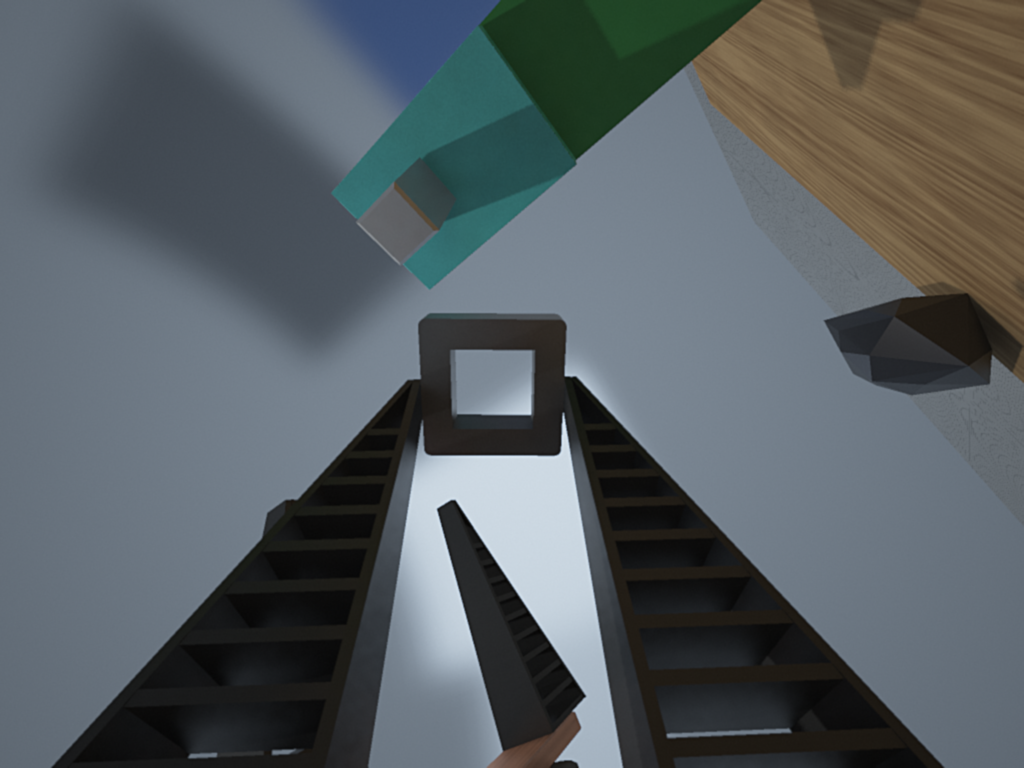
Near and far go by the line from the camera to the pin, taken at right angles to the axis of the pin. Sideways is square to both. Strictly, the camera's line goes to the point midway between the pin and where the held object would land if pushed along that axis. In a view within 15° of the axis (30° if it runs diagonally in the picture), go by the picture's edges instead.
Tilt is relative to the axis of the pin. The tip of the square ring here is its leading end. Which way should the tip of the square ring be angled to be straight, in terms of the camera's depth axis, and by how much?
Toward the camera, 21°
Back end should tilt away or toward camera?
away
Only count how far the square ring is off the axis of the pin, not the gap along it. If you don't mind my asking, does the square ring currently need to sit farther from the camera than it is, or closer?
closer
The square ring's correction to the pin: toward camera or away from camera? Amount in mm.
Toward camera, 6.7 mm.
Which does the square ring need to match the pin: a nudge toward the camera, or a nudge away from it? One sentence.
It needs a nudge toward the camera.
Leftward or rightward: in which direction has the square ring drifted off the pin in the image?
Rightward
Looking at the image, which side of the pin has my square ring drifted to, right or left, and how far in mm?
Right, 43.2 mm
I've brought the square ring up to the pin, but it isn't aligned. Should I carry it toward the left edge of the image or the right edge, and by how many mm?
The left edge, 43.2 mm
